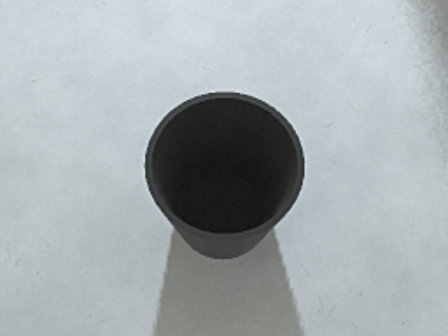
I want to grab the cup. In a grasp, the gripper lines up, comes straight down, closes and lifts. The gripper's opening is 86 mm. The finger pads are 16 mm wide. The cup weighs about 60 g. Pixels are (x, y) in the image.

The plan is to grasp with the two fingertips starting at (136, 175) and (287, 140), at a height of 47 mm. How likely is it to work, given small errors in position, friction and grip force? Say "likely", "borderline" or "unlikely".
likely
